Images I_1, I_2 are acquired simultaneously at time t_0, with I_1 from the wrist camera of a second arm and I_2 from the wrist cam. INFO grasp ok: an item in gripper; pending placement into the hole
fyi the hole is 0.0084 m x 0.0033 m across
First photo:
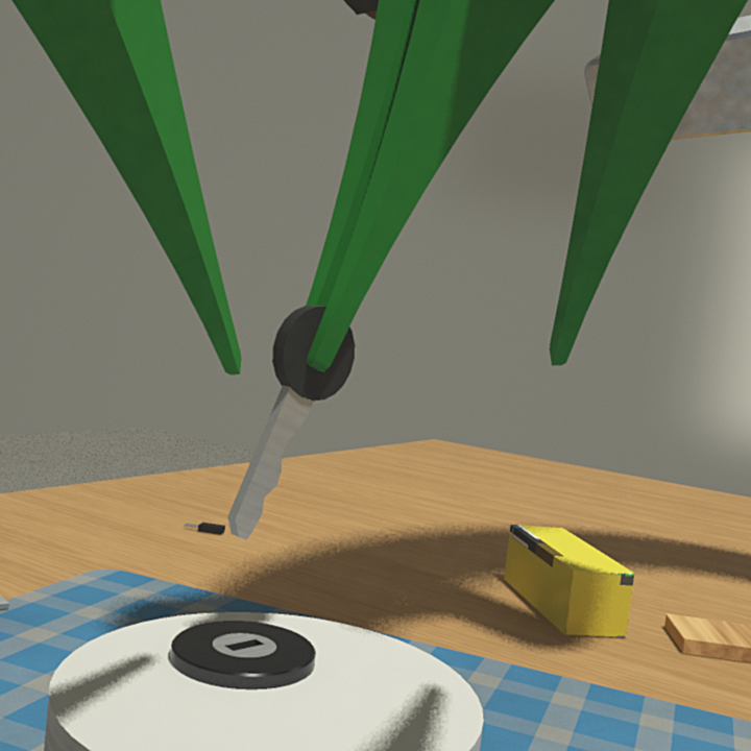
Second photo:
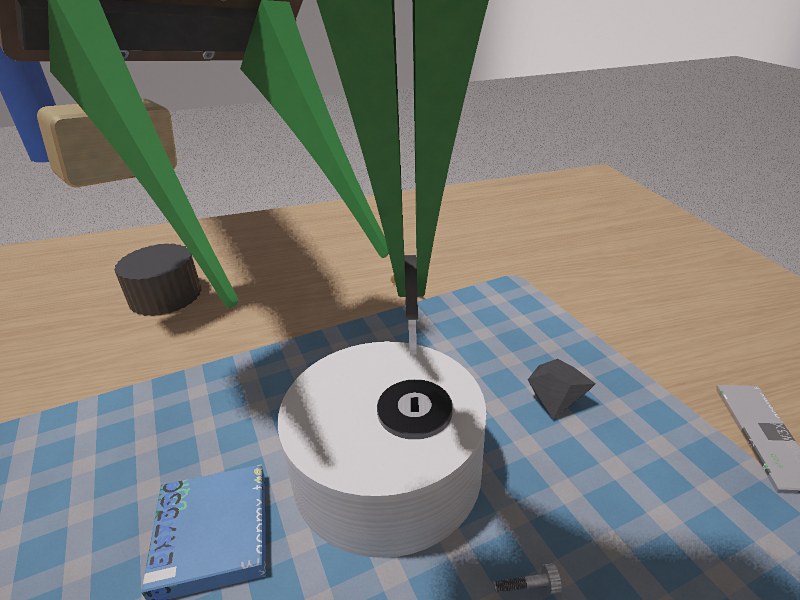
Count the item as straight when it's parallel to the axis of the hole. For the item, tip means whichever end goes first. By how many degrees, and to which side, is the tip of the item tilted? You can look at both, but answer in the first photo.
17° to the left
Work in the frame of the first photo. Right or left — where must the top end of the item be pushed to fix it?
It must be pushed to the left.
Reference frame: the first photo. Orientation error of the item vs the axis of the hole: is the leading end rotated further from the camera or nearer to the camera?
Nearer
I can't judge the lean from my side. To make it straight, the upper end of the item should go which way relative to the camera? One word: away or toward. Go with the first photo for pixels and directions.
toward
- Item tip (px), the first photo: (238, 537)
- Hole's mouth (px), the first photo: (244, 645)
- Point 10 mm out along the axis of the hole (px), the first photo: (249, 599)
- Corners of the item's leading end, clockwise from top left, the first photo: (231, 533), (239, 536), (246, 540), (238, 537)
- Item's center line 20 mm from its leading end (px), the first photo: (275, 448)
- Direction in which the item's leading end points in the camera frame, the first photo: [-0.36, 0.91, -0.20]
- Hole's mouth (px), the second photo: (414, 404)
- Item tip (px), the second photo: (413, 351)
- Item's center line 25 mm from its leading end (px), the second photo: (412, 317)
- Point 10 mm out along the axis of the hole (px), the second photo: (414, 386)
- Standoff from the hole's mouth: 24.1 mm
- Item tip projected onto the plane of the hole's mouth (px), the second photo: (414, 396)
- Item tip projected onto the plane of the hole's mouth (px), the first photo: (227, 648)
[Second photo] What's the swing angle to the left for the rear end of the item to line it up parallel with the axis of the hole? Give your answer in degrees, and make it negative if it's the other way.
0
